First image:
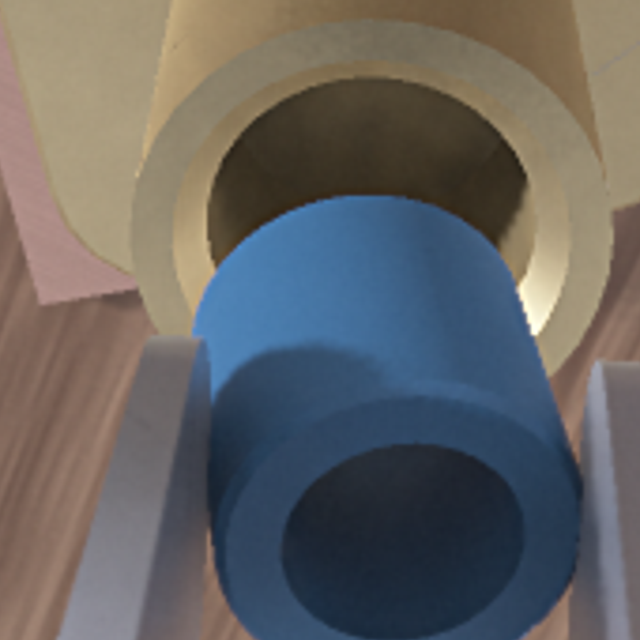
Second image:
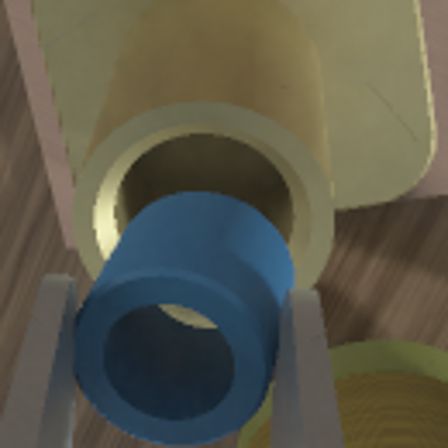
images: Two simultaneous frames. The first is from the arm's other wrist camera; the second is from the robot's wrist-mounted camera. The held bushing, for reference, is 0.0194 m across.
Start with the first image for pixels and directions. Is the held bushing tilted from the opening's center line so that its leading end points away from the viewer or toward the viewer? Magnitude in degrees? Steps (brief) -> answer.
Leading end at (358, 341)
10 mm back along its center line: (380, 441)
If it were straight, that would be at (357, 434)
The difference has a component of 7.0 px away from the viewer
At about 15.67 px/mm, that's 7.0 / 15.67 = 0.4 mm
Its rear end leans asin(0.4 / 10) = 2° that way, so its leading end points toward the viewer
Final answer: toward, 2°

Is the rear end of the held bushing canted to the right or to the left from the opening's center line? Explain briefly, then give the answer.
Leading end at (358, 341)
10 mm back along its center line: (380, 441)
If it were straight, that would be at (357, 434)
The difference has a component of 23.4 px to the right
At about 18.47 px/mm, that's 23.4 / 18.47 = 1.3 mm
Its rear end leans asin(1.3 / 10) = 7° that way, so its leading end points to the left
Final answer: right
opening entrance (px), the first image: (370, 242)
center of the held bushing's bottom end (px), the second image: (203, 275)
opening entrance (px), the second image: (202, 223)
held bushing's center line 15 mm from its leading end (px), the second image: (176, 342)
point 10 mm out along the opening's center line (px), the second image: (198, 264)
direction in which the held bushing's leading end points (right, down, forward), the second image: [0.22, -0.36, 0.90]
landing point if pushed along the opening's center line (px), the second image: (208, 224)
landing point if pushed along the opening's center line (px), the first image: (359, 241)

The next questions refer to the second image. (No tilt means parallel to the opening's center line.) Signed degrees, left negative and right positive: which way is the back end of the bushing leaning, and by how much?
-7°

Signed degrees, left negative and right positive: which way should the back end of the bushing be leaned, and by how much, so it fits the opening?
+7°

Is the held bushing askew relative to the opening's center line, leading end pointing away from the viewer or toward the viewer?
away

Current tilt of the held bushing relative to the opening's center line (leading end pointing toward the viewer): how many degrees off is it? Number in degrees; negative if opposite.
-2
